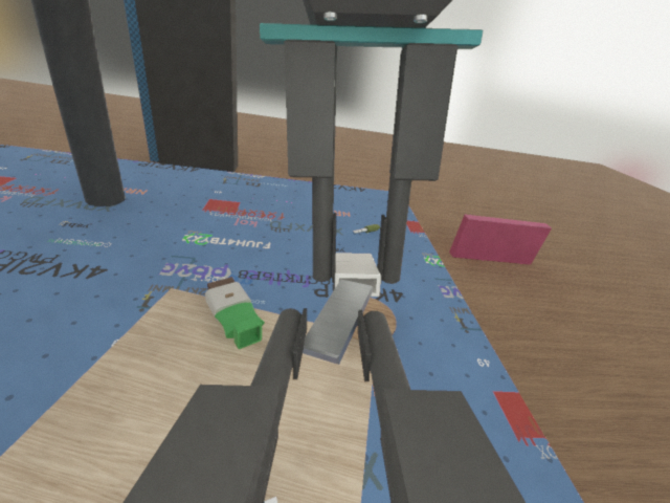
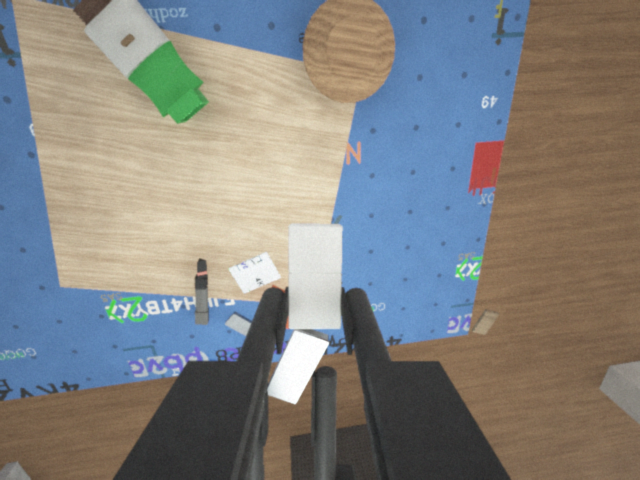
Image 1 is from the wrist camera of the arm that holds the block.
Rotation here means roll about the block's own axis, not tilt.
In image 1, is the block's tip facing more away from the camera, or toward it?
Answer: Away
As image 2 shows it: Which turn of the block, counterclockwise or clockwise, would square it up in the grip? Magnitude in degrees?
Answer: Counterclockwise, 4°
